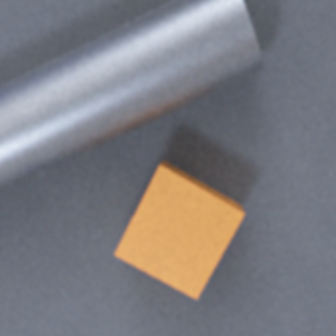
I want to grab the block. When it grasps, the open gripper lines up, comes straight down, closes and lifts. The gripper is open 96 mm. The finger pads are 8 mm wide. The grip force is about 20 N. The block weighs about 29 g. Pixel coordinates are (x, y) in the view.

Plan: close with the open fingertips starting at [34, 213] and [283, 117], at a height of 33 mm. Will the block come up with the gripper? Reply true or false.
false
